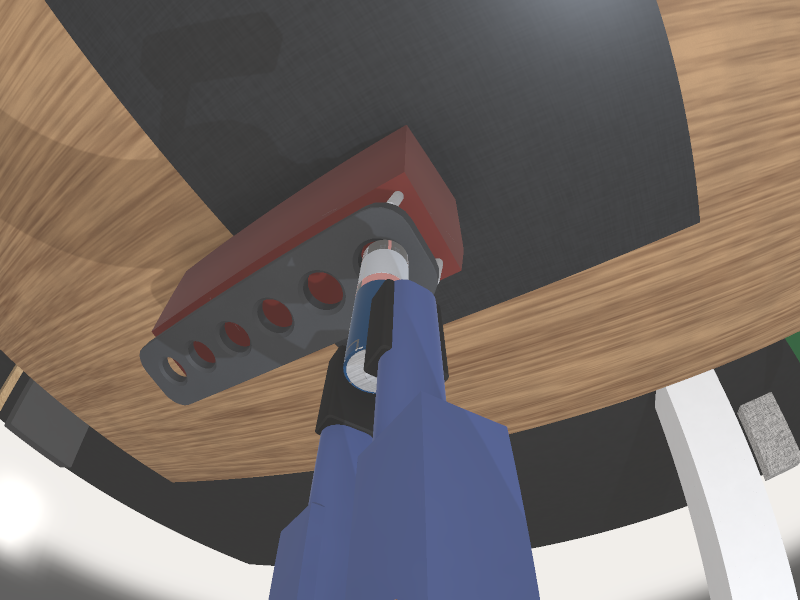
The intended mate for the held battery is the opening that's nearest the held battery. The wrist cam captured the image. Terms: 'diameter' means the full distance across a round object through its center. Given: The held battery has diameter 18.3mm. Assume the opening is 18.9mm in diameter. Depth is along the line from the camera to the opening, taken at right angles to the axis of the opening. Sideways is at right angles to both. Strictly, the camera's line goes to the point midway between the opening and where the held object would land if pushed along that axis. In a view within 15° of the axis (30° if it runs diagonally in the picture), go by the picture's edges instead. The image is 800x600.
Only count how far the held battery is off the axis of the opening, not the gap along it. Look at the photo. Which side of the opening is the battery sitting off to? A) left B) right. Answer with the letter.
B
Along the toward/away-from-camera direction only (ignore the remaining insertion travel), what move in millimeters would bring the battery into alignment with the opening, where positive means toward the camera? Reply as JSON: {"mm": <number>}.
{"mm": -3.9}
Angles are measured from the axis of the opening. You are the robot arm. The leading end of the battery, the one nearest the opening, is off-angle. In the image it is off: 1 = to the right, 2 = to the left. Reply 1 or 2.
2
